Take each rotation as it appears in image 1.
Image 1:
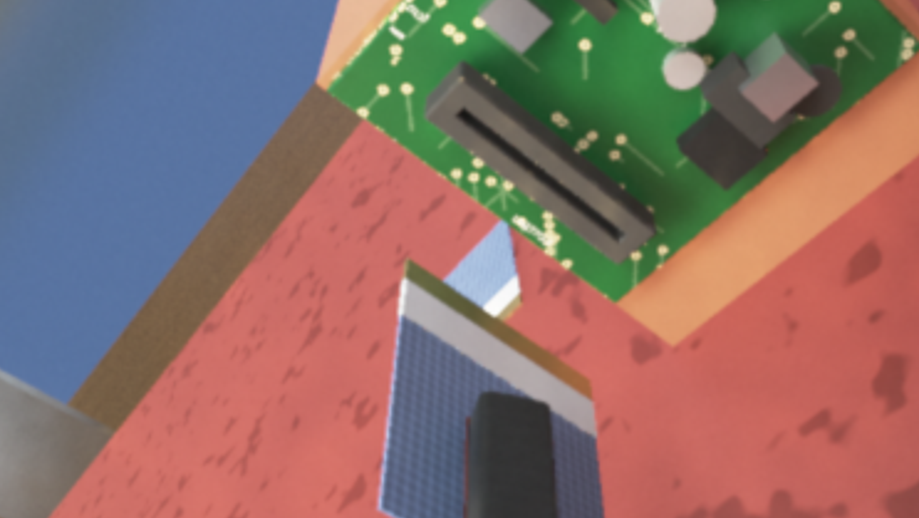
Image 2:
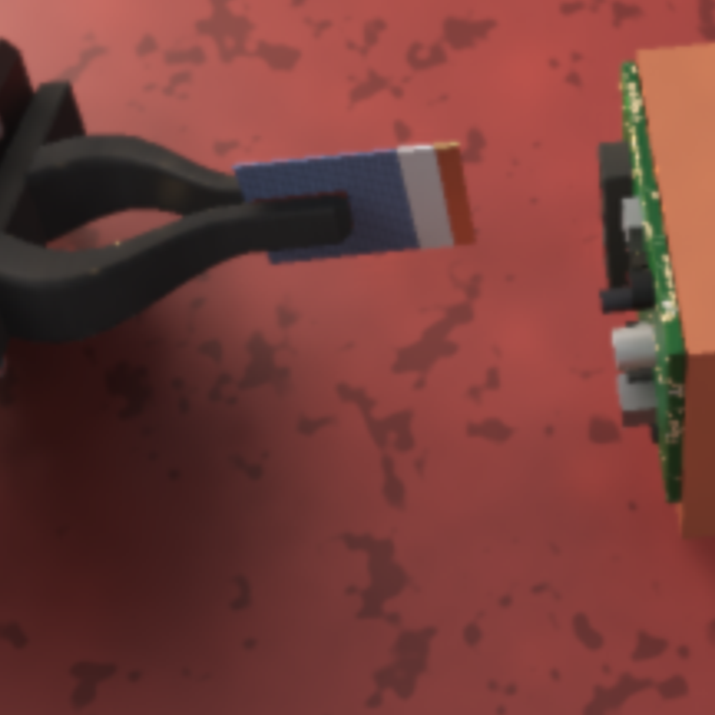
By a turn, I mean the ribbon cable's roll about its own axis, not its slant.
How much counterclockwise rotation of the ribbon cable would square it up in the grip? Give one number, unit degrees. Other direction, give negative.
25
